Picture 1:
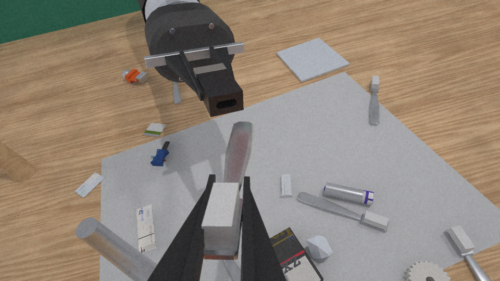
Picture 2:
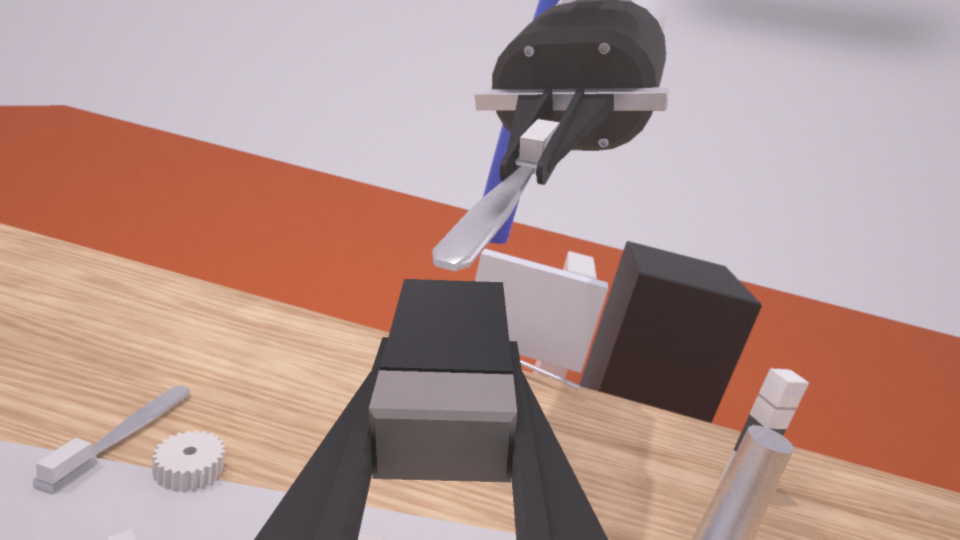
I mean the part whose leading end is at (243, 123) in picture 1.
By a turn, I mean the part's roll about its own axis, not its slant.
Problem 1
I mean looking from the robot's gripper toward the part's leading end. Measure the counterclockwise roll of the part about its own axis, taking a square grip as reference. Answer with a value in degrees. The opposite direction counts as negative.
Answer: 7

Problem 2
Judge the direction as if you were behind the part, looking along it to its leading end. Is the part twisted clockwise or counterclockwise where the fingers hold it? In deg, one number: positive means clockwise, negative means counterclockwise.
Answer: -7

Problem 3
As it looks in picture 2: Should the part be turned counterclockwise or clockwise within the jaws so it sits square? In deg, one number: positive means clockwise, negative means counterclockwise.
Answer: -7

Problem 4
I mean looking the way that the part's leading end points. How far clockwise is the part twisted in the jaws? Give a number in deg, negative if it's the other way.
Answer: -7
